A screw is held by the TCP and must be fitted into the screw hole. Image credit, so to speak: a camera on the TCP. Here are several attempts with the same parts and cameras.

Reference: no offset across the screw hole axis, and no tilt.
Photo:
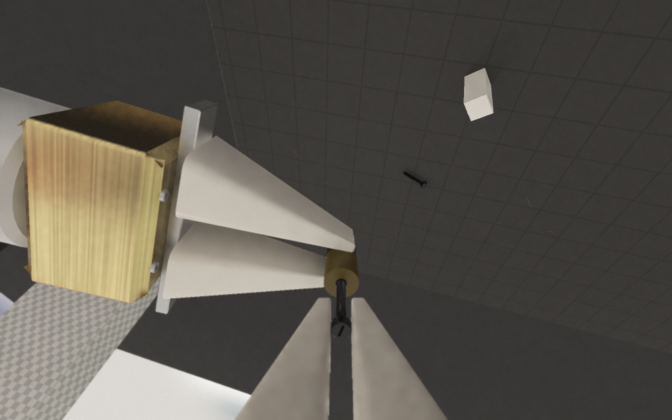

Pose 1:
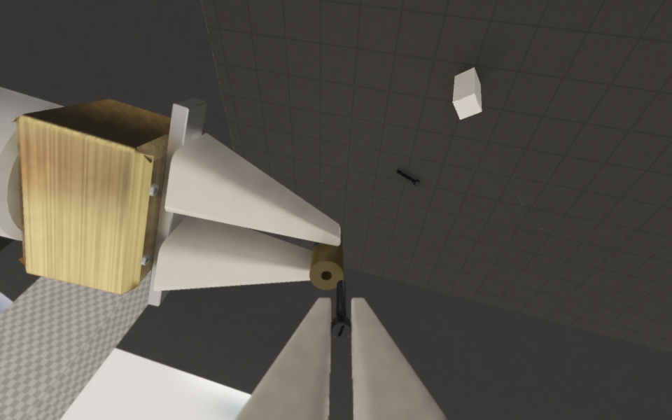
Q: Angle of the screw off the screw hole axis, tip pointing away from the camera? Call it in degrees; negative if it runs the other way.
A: 0

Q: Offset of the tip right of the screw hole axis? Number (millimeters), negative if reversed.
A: 6.6

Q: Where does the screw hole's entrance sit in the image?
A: (326, 275)

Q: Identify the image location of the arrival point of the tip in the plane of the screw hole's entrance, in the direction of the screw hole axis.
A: (341, 276)

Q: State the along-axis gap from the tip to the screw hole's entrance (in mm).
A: 5.3
